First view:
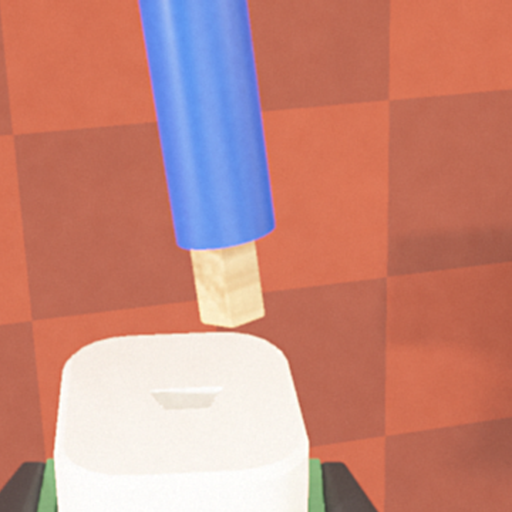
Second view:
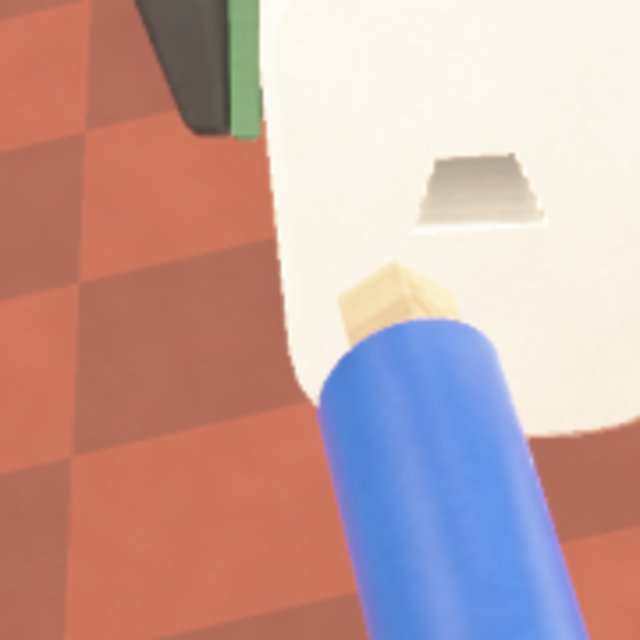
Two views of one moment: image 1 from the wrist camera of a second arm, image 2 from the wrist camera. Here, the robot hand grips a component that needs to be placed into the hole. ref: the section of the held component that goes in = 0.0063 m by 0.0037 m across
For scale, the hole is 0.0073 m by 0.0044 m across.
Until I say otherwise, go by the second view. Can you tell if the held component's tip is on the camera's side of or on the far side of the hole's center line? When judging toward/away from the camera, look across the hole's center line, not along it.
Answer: far side
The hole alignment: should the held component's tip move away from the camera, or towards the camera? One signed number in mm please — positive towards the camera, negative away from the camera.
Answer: 1.7
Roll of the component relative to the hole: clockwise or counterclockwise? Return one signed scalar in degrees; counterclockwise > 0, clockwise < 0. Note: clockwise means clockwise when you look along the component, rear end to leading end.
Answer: 30.0
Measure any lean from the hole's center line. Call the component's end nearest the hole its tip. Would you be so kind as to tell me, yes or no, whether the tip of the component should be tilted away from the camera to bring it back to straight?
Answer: Yes
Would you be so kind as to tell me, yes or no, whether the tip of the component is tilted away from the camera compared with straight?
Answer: No
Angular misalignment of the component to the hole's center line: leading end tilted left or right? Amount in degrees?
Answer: left, 6.7 degrees
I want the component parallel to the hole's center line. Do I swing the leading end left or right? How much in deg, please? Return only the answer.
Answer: right, 6.7 degrees
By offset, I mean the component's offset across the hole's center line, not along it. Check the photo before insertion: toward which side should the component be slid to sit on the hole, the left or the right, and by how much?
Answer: The right, 5.5 mm
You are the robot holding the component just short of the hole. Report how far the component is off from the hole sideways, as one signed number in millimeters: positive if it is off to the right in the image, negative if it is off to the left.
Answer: -5.5 mm
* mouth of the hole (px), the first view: x=186, y=398
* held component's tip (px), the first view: x=238, y=317
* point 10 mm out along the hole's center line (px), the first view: x=183, y=306
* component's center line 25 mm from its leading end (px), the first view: x=202, y=66
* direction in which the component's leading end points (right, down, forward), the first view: [0.13, 0.92, 0.38]
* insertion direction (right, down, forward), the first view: [0.01, 0.91, 0.42]
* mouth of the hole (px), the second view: x=477, y=192
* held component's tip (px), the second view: x=384, y=299
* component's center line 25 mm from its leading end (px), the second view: x=462, y=584
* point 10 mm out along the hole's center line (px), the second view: x=487, y=285
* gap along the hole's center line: 7.9 mm
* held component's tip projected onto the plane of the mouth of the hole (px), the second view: x=380, y=225
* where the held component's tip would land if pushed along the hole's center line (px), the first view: x=239, y=388
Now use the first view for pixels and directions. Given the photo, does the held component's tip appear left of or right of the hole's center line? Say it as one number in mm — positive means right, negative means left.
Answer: 5.4
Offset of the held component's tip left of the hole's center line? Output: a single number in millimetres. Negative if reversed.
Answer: -5.4
